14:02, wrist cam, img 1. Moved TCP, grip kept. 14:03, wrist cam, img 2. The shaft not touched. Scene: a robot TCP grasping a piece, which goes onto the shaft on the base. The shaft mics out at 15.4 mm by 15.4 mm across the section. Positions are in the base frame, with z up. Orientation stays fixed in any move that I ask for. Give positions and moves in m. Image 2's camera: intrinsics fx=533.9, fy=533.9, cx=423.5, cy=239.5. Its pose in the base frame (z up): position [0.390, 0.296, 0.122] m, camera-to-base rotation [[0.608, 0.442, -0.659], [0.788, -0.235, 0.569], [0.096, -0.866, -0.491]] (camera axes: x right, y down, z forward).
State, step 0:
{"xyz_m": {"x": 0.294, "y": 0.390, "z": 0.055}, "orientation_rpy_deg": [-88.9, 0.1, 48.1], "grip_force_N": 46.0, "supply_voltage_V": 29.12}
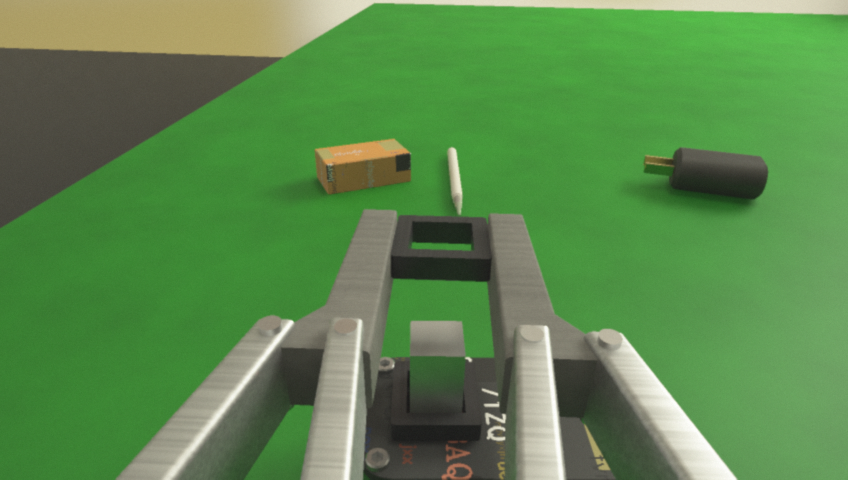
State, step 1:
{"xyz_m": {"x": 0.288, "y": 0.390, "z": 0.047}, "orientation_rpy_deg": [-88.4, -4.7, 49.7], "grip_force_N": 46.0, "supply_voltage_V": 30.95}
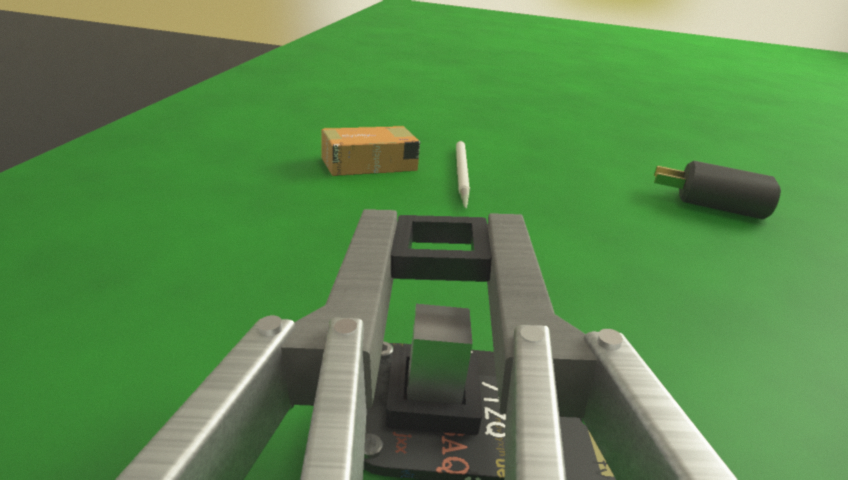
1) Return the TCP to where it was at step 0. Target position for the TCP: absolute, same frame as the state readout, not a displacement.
{"x": 0.294, "y": 0.390, "z": 0.055}
